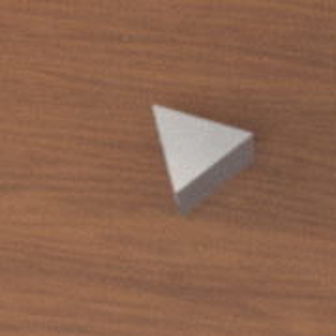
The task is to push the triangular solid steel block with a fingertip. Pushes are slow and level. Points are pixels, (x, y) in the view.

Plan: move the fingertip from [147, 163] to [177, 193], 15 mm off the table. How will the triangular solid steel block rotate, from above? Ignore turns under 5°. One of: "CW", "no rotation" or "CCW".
CCW
